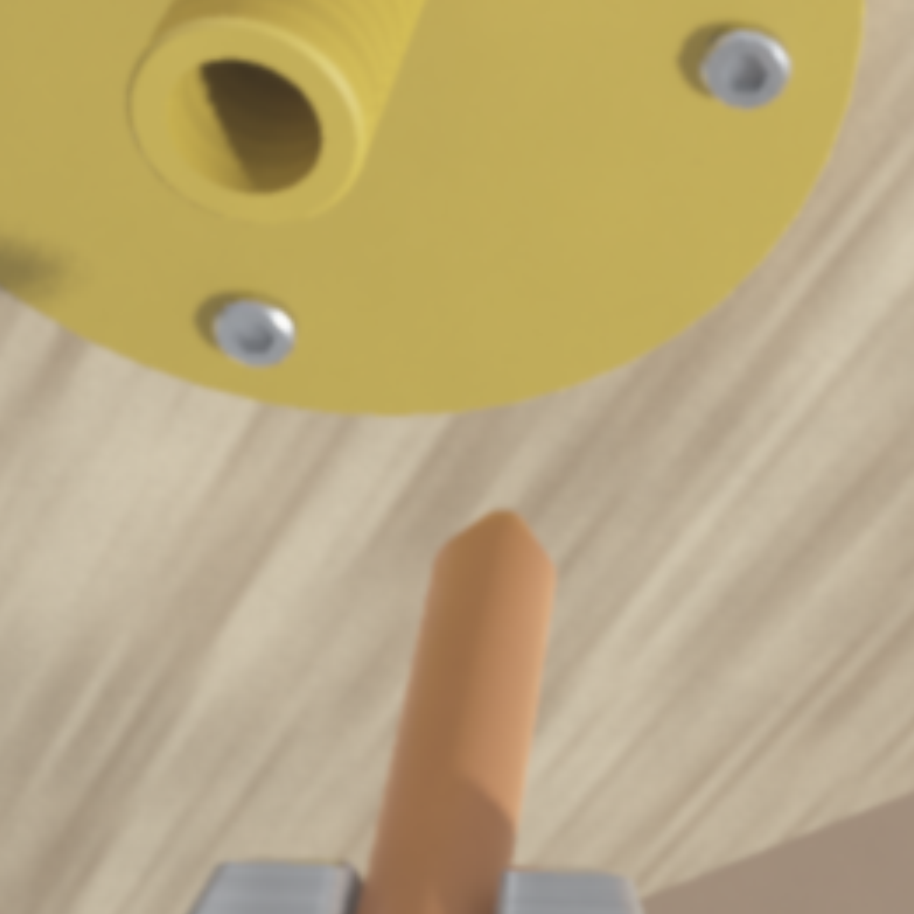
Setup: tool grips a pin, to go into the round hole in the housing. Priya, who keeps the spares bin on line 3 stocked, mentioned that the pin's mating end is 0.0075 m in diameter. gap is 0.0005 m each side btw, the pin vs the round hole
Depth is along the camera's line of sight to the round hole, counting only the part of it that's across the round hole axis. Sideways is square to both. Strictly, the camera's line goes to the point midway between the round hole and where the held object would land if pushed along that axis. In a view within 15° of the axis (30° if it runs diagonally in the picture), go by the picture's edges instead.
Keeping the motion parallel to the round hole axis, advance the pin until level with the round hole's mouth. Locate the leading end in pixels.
[503, 523]
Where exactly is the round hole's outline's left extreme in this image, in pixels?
[166, 101]
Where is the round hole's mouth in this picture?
[244, 127]
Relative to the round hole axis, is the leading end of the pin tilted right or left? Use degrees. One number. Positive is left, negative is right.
+1
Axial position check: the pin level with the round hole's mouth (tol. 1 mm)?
yes
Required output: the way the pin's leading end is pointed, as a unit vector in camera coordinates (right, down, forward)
[-0.01, -0.63, 0.77]
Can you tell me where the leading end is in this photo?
[503, 525]
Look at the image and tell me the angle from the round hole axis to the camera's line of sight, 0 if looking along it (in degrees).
34°
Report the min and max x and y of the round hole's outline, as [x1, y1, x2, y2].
[165, 58, 323, 194]
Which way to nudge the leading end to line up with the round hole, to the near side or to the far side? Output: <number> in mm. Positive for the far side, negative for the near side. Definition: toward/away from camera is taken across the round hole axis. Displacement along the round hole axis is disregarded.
-22.0
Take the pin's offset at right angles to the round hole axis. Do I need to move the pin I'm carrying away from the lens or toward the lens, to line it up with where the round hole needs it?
I need to move it toward the lens.
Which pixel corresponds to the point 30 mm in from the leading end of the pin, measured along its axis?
[432, 908]
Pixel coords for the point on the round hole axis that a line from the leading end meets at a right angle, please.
[243, 129]
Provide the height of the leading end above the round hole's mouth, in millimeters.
0.2 mm
